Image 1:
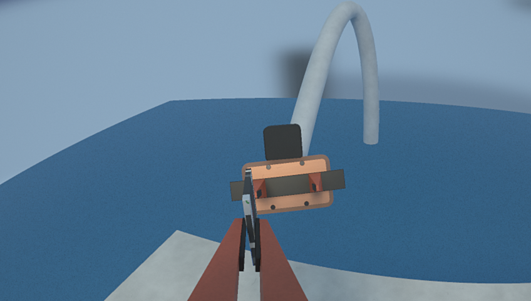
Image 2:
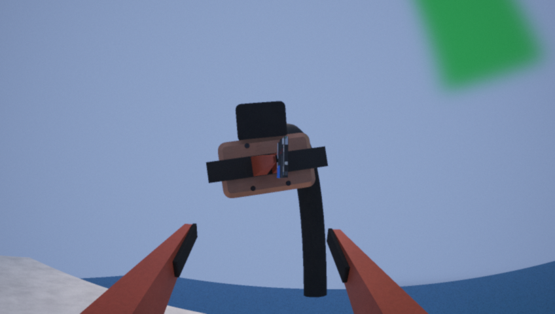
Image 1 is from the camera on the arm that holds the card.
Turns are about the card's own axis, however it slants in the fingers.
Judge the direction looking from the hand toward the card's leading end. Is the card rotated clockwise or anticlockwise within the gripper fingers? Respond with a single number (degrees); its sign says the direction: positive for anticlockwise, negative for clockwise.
9

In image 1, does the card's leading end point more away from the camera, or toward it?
away

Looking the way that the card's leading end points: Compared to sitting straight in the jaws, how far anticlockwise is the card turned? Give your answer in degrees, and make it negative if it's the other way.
9

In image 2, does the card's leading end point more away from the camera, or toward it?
toward

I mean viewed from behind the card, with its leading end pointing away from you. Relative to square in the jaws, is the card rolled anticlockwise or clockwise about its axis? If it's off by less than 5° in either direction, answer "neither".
anticlockwise
